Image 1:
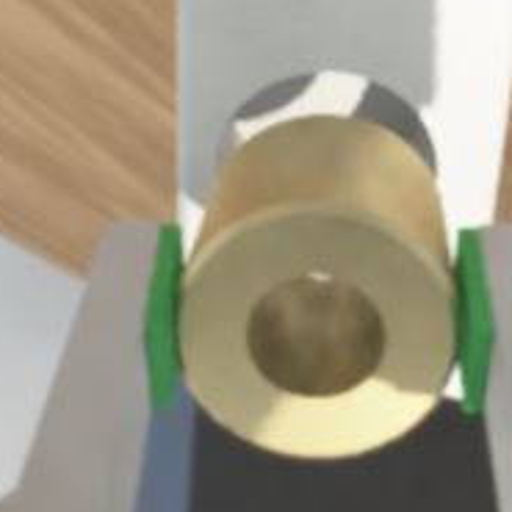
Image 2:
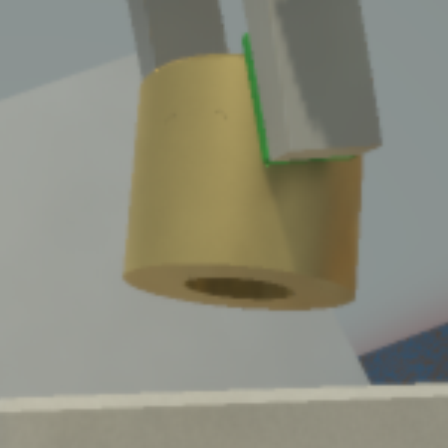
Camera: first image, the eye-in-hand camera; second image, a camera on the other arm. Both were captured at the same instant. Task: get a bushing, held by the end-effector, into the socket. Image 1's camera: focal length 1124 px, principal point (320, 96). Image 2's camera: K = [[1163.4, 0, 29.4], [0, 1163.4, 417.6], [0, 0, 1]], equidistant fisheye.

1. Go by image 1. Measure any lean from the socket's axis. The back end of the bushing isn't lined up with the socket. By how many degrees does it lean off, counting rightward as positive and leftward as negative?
-2°

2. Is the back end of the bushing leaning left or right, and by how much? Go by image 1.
Left, 2°

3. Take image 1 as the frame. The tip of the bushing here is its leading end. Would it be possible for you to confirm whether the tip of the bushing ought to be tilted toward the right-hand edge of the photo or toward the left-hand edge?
It ought to be tilted toward the left-hand edge.

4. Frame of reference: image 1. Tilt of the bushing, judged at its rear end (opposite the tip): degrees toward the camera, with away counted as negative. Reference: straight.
8°
